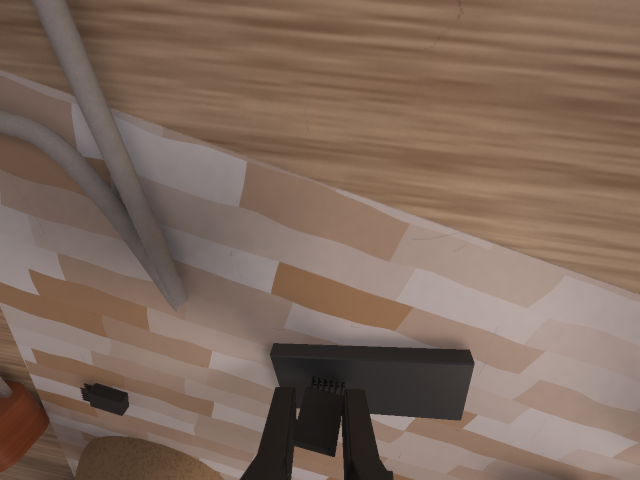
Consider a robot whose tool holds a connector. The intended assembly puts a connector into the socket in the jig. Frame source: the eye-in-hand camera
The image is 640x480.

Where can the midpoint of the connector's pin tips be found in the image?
(328, 381)

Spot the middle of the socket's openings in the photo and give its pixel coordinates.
(329, 384)

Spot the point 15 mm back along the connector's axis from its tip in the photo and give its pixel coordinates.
(320, 417)

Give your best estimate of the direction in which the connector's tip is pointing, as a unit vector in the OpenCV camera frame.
[0.23, -0.56, 0.79]

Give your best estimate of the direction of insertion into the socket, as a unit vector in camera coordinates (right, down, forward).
[0.14, -0.51, 0.85]

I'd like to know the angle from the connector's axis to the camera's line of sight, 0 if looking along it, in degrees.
62

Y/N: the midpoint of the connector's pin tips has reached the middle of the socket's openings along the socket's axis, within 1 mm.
Yes

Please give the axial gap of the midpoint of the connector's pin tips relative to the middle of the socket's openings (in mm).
0.9

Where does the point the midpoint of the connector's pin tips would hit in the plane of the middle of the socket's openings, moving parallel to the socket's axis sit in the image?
(328, 379)

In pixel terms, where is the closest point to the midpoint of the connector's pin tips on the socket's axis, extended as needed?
(328, 386)

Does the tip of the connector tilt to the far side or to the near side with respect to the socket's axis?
Near side

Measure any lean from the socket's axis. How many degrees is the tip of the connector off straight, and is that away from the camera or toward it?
4°, toward the camera

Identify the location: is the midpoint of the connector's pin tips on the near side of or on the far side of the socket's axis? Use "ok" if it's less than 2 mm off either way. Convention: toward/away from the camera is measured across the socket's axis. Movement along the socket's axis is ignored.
Near side

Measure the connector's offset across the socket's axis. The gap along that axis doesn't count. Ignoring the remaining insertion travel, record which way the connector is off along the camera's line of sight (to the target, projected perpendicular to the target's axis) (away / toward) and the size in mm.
Toward, 3.0 mm

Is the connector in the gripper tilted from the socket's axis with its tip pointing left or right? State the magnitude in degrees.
5 degrees right

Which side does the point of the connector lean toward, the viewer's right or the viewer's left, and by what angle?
The viewer's right, 5°

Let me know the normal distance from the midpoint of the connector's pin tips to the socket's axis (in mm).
3.1
